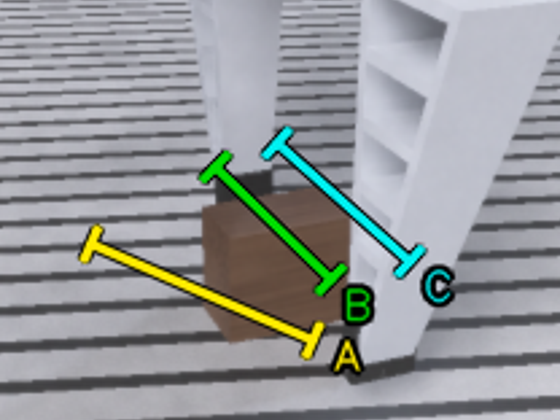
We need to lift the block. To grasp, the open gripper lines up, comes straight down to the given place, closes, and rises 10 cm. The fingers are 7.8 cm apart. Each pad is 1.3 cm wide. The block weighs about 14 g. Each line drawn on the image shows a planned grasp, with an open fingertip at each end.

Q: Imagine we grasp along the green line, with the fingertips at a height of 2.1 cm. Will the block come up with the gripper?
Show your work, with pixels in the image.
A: Open fingertips: [215, 167] and [330, 279]
Way in: clear.
The fingers overlap it by 1.0 cm from their tips.
Width at the pads: 1.9 cm
Once gripped, the pads press on it head-on.
Weight: about 14 g
Center of mass: [279, 263], 0.4 cm horizontally from the middle of where it's gripped
The pads can hold that.
Answer: Yes
